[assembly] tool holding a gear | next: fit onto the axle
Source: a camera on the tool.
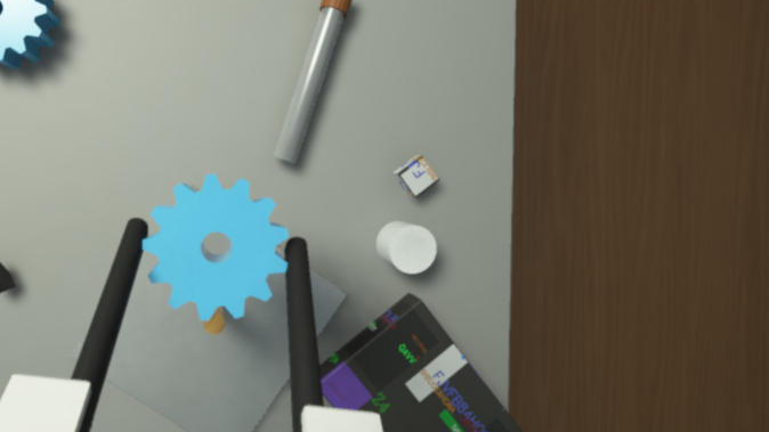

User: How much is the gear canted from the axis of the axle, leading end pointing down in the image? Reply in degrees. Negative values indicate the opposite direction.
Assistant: 3.3
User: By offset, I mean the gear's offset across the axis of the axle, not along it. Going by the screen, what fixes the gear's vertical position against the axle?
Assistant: Bring it lower
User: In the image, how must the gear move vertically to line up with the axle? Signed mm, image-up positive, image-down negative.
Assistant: -40 mm
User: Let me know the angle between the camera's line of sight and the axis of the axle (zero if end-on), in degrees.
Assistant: 19.2°
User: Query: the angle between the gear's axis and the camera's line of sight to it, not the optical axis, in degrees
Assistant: 6.3°
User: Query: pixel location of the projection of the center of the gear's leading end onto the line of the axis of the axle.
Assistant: x=217, y=351
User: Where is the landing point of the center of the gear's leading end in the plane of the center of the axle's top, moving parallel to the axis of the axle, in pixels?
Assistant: x=214, y=229
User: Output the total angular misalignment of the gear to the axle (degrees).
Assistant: 4.4°
